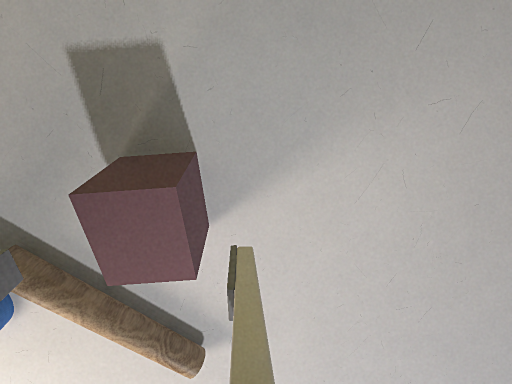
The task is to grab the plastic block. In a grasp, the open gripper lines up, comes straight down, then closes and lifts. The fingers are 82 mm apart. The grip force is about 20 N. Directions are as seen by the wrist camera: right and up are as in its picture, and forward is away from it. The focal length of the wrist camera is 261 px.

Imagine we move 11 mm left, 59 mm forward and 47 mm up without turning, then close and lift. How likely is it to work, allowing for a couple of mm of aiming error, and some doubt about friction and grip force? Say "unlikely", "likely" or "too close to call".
unlikely
